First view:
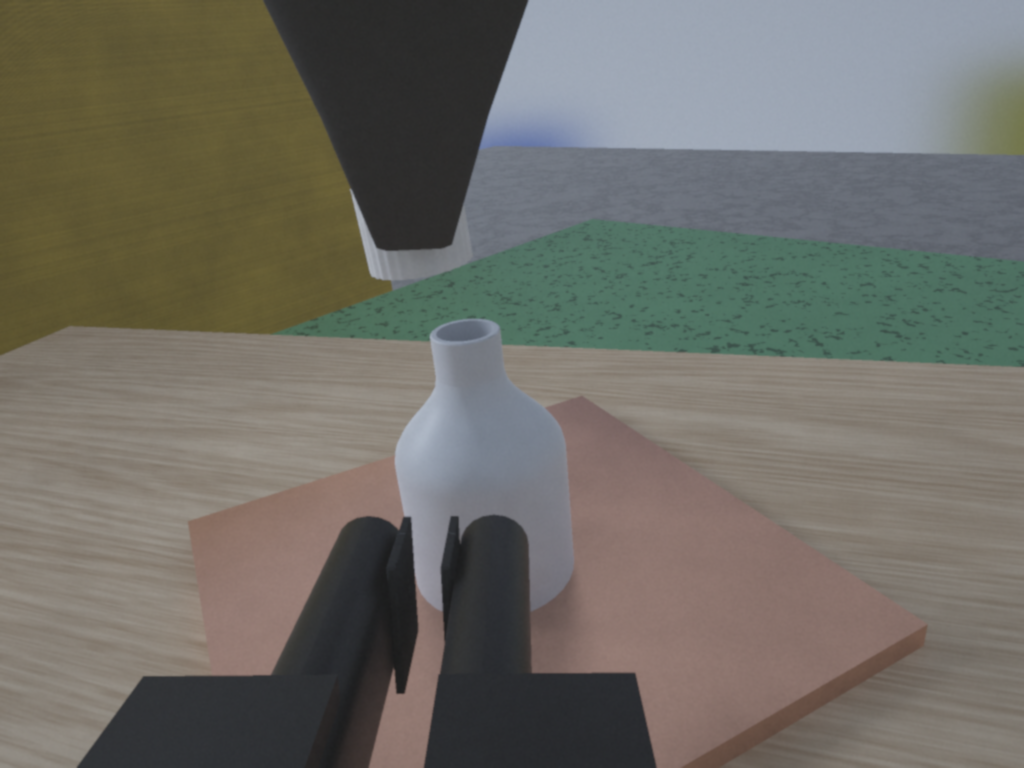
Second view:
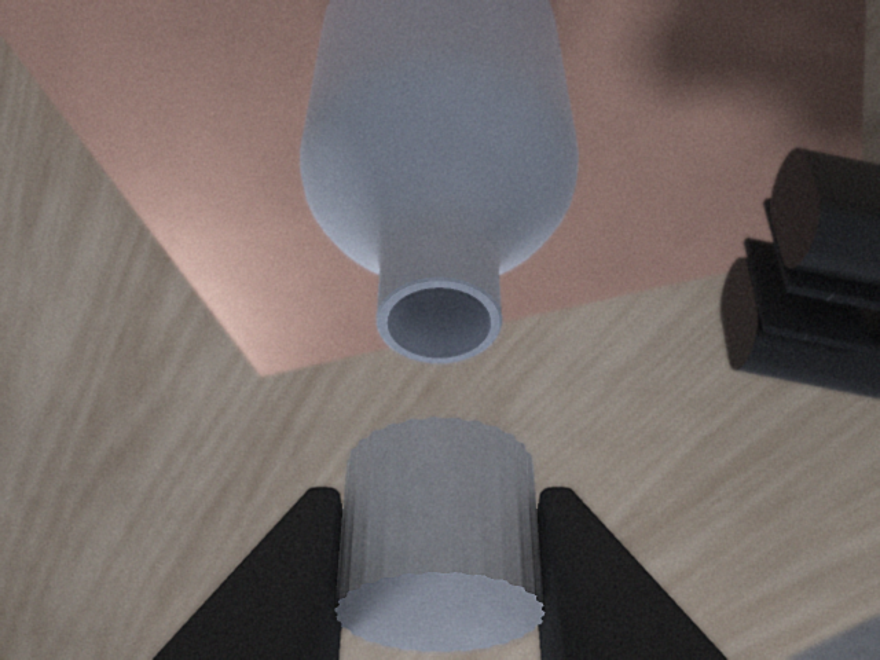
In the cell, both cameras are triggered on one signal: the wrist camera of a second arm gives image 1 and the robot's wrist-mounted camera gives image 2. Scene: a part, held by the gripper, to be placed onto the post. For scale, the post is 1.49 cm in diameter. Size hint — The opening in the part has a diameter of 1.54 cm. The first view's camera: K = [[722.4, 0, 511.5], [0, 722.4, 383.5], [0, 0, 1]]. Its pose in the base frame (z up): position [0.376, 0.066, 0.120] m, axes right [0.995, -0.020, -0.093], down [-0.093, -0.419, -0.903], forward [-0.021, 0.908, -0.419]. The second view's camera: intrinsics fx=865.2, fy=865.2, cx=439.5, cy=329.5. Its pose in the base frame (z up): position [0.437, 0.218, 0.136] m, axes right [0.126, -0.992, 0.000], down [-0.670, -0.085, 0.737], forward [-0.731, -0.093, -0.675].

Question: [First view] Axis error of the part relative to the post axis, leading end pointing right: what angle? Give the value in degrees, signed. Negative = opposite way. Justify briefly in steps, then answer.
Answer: Leading end at (421, 263)
10 mm back along its center line: (411, 213)
If it were straight, that would be at (414, 213)
The difference has a component of 2.6 px left
At about 5.16 px/mm, that's 2.6 / 5.16 = 0.5 mm
Its tail end leans asin(0.5 / 10) = 3° that way, so its leading end points right
So: 3
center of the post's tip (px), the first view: (464, 330)
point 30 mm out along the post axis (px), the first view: (446, 185)
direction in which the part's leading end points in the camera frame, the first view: [0.14, 0.90, 0.42]
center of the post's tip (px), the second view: (439, 324)
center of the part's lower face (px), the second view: (440, 468)
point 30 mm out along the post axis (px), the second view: (438, 559)
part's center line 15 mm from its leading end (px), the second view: (439, 599)
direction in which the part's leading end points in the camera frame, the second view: [0.00, -0.77, 0.64]
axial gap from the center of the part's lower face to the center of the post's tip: 15.5 mm
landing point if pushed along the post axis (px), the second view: (440, 362)
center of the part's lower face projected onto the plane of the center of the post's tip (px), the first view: (432, 335)
